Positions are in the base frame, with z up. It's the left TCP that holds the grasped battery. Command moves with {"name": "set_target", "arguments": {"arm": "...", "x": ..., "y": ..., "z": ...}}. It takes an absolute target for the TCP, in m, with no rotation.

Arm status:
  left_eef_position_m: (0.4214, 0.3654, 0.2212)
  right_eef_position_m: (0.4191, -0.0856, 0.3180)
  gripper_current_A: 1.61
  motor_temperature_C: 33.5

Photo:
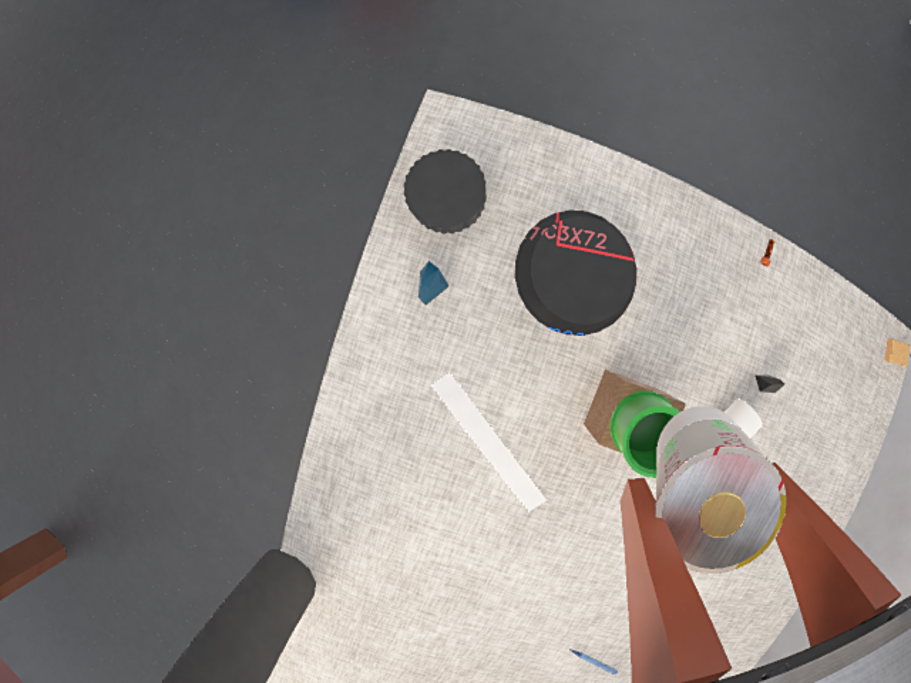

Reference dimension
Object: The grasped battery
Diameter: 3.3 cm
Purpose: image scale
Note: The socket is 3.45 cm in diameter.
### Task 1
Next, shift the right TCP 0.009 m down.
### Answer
{"name": "set_target", "arguments": {"arm": "right", "x": 0.4191, "y": -0.0856, "z": 0.3090}}
